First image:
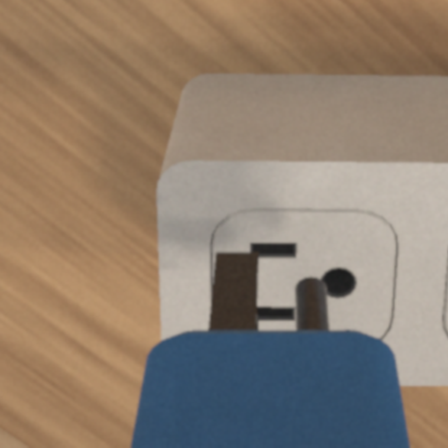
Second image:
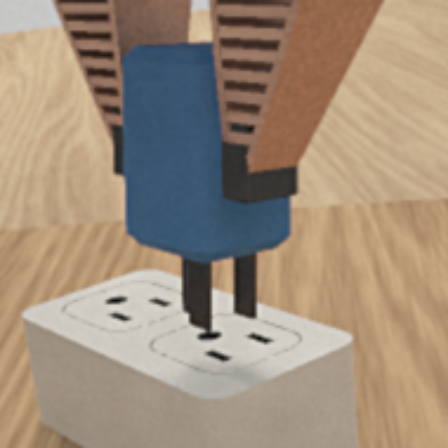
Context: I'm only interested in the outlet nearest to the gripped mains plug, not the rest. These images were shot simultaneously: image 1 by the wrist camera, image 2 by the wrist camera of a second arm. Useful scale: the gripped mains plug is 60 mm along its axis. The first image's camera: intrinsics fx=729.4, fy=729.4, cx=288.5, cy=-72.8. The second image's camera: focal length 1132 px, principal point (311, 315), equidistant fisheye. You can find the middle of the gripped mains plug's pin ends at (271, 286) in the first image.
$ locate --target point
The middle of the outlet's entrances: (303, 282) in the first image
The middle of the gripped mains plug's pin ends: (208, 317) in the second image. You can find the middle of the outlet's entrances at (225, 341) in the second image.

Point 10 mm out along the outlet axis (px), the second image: (221, 301)
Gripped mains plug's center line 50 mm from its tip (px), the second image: (206, 93)

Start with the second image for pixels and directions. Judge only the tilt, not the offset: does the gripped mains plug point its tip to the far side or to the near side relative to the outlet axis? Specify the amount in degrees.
Near side, 4°

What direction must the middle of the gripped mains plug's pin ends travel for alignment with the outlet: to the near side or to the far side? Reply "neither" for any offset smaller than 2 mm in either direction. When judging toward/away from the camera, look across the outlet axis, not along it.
Far side

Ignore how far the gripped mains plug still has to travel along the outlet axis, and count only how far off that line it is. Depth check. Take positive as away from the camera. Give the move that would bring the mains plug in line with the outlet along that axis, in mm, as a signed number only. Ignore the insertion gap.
+9
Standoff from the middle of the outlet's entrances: 10 mm
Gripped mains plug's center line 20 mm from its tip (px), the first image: (270, 416)
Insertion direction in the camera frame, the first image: [-0.01, -0.26, 0.97]
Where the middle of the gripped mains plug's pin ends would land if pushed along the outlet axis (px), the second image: (213, 358)

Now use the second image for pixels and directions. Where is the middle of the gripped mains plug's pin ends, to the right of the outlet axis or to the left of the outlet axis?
Left

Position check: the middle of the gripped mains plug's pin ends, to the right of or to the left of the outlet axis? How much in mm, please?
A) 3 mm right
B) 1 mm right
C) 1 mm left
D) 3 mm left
D

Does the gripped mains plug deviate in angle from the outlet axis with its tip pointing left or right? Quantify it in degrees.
Left, 5°

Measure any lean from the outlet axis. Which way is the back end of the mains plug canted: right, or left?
It's canted right.
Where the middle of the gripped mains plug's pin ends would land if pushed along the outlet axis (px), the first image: (272, 242)
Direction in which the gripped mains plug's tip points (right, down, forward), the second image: [-0.01, 0.96, 0.29]

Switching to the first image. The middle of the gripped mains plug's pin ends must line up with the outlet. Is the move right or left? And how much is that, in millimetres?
Right, 5 mm
